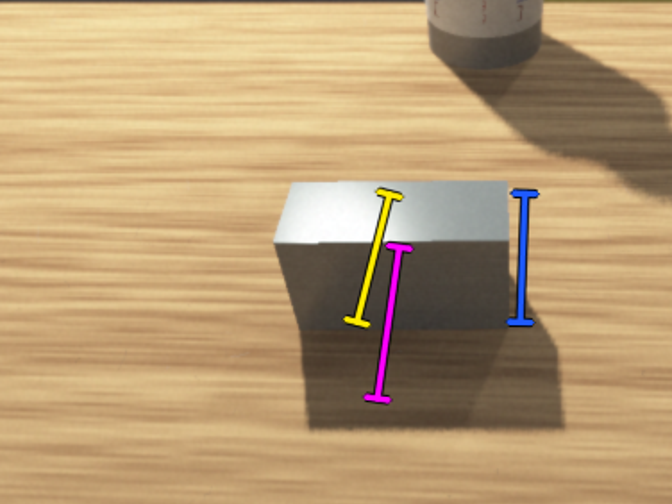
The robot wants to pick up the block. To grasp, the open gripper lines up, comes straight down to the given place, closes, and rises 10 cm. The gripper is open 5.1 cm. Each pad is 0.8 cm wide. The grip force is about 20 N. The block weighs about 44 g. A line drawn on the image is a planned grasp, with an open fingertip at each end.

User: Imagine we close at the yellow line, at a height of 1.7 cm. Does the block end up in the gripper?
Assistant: Yes
